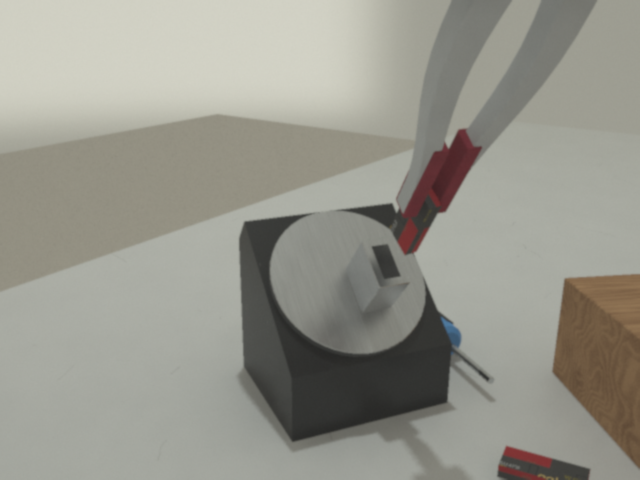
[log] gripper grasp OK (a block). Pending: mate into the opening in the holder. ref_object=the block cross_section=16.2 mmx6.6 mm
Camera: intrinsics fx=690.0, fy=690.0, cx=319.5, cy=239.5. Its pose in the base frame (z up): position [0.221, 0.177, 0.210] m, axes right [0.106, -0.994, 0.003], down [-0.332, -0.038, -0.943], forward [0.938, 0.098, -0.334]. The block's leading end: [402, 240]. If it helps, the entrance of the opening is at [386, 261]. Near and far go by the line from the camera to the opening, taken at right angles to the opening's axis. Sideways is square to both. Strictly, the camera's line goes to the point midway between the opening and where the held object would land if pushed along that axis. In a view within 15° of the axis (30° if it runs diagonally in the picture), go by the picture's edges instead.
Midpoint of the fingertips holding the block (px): [420, 205]
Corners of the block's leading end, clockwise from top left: [389, 228], [400, 225], [416, 252], [404, 255]
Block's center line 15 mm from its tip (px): [411, 222]
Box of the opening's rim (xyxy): [371, 243, 401, 279]
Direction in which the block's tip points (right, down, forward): [-0.18, 0.54, 0.82]
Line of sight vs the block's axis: 37°
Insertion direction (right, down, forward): [-0.26, 0.52, 0.81]
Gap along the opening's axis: 16.3 mm
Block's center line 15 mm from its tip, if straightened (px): [414, 223]
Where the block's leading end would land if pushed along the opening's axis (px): [391, 257]
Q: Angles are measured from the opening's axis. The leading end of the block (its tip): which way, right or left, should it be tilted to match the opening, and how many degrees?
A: Left, 4°
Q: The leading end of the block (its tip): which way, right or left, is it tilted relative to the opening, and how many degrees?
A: Right, 4°
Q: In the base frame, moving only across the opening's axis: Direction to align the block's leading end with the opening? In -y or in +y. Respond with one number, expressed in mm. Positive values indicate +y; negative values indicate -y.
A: 2.5
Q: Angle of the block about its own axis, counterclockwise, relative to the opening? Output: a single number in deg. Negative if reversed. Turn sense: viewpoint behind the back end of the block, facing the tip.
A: 6
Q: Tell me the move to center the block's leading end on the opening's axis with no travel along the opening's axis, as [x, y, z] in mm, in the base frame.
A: [-2.9, 2.5, -1.1]
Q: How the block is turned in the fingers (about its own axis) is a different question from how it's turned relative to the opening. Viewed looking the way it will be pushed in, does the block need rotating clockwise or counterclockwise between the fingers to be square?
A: clockwise
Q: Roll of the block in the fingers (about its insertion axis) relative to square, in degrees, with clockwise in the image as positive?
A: -8°
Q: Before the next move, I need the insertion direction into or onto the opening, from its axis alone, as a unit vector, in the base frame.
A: [0.56, 0.32, -0.76]
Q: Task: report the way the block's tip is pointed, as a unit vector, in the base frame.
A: [0.57, 0.24, -0.78]
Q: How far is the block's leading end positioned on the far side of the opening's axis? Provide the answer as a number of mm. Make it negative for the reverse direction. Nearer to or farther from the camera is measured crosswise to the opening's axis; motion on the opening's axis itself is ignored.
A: 3.9
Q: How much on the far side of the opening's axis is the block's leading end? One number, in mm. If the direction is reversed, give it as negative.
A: 3.9
